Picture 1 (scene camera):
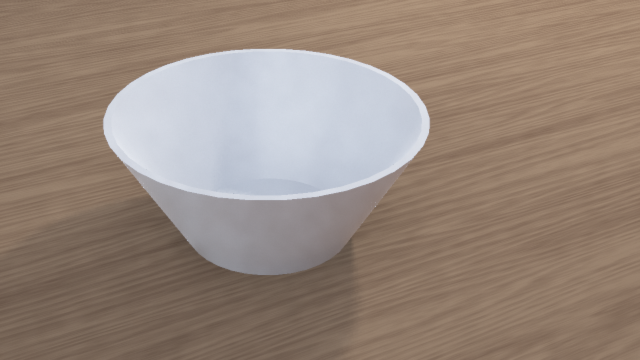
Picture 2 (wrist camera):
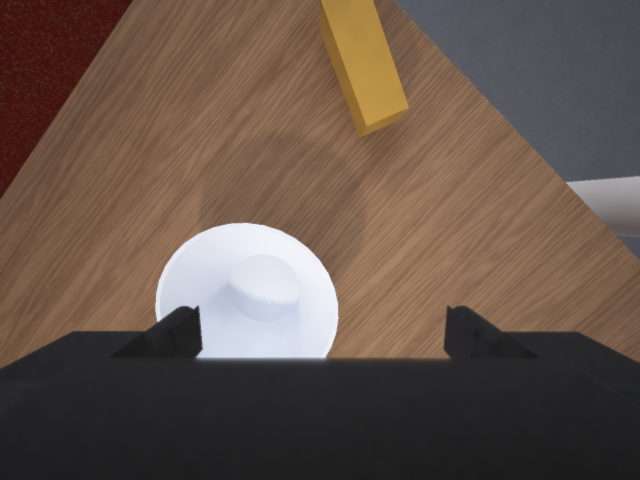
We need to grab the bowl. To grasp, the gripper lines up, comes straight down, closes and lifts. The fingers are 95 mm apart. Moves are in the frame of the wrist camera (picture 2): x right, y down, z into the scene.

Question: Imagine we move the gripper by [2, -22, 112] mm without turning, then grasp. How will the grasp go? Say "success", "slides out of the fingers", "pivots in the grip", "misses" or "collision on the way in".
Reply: pivots in the grip
